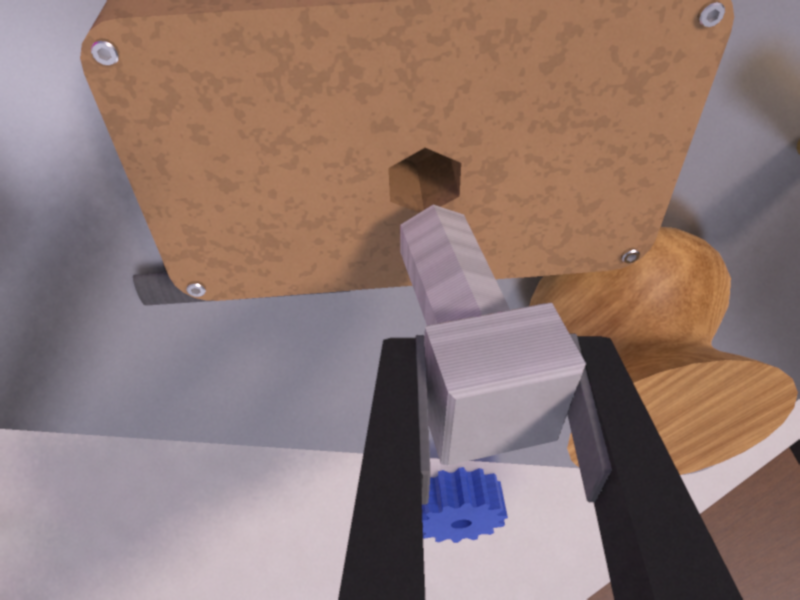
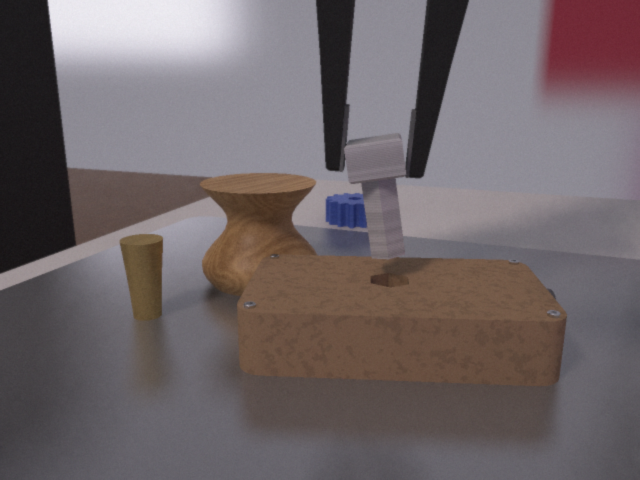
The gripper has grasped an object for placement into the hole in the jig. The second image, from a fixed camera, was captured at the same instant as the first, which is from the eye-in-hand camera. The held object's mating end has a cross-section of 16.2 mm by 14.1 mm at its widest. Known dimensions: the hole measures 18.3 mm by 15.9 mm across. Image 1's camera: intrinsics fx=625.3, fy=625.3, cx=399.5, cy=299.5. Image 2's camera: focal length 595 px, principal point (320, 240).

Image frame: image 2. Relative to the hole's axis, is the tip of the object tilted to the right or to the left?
Right
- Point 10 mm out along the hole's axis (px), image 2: (390, 257)
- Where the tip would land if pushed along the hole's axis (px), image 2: (387, 274)
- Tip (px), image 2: (388, 253)
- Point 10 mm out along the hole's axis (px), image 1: (430, 211)
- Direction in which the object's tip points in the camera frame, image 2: [0.16, 0.96, 0.25]
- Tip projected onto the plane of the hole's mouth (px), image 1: (427, 206)
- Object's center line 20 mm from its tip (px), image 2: (382, 208)
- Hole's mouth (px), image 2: (389, 279)

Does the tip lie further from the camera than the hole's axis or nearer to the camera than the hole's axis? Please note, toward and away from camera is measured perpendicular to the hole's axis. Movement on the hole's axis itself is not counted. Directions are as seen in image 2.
Further
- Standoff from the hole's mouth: 9.5 mm

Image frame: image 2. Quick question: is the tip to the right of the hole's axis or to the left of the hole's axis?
Left

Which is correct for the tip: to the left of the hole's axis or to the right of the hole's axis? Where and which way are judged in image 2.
Left
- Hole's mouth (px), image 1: (424, 182)
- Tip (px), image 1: (431, 233)
